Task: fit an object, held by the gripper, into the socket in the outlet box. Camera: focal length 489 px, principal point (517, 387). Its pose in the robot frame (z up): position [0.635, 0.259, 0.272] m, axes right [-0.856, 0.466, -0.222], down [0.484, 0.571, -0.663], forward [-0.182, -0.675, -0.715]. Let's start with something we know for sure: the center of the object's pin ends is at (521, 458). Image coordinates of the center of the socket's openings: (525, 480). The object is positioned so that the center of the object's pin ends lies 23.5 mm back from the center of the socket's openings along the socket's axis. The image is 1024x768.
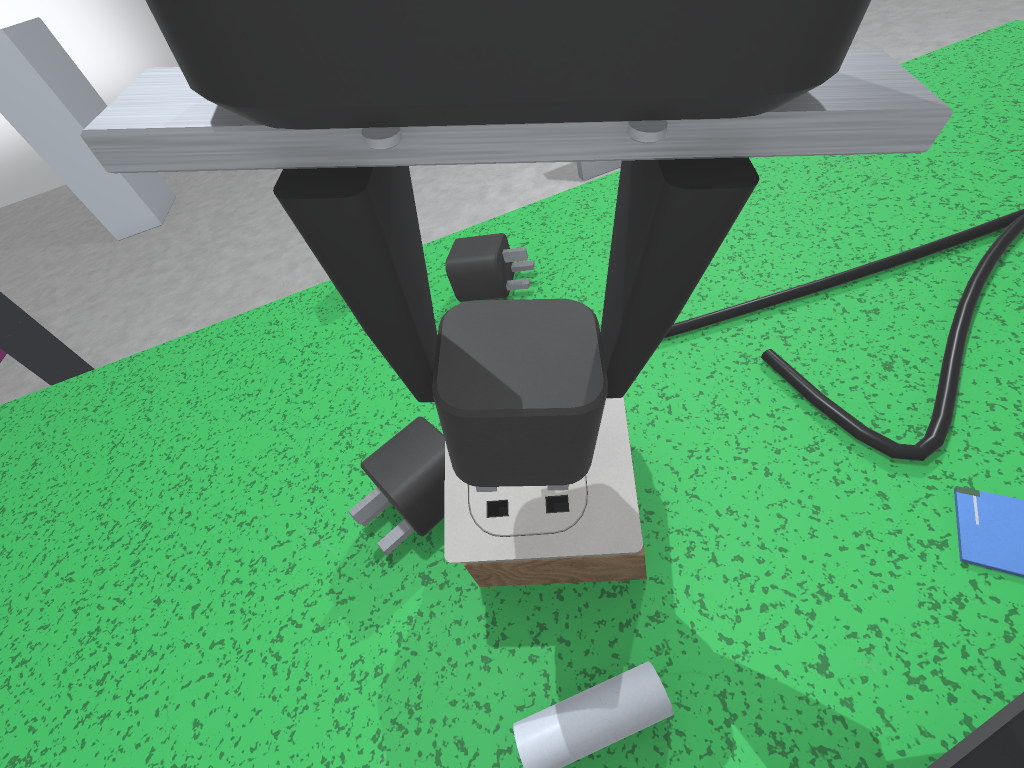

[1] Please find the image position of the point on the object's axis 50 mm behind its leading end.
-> (519, 360)

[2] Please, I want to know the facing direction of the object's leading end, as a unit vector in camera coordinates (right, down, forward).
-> [0.02, 0.59, 0.81]

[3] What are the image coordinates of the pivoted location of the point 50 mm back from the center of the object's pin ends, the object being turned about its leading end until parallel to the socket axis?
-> (475, 414)

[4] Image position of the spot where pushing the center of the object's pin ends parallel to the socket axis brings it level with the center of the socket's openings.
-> (535, 471)

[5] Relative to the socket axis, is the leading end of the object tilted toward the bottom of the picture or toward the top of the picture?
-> Down

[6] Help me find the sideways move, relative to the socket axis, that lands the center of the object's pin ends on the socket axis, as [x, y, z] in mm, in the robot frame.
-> [4.5, 0.2, -1.0]

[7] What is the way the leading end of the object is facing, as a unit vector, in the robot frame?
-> [0.12, -0.20, -0.97]

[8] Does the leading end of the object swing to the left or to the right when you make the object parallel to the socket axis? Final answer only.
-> Right

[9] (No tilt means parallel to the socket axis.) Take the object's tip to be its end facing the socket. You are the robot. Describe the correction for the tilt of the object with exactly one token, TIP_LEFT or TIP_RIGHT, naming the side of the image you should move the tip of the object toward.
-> TIP_RIGHT

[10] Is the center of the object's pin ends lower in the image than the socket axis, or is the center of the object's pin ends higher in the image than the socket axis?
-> Higher
